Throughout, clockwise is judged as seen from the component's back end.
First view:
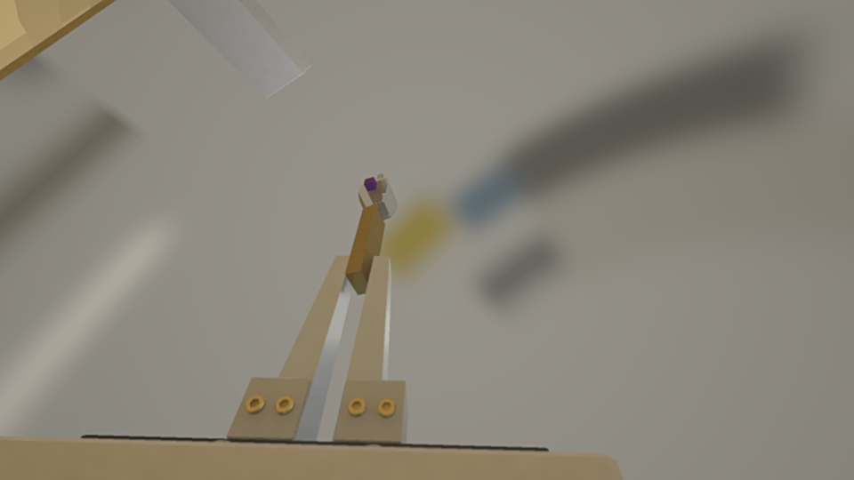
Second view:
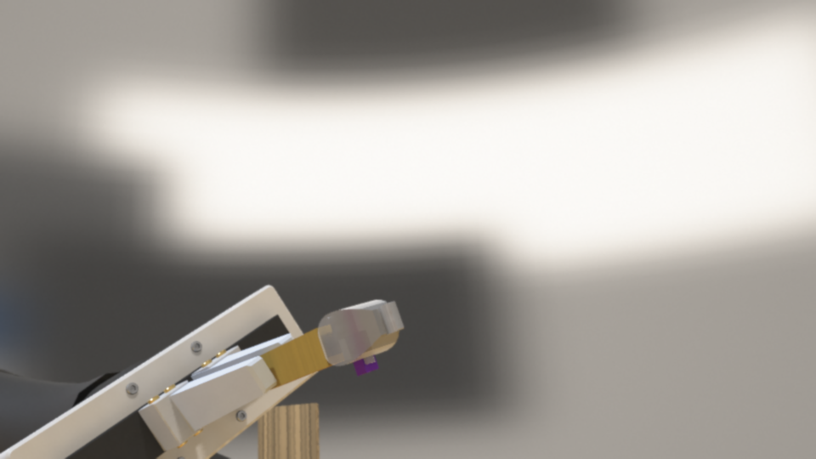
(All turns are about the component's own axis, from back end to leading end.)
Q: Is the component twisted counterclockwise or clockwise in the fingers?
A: Counterclockwise

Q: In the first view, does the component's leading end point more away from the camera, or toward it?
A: Away

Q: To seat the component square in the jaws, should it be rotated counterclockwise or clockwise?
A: Clockwise
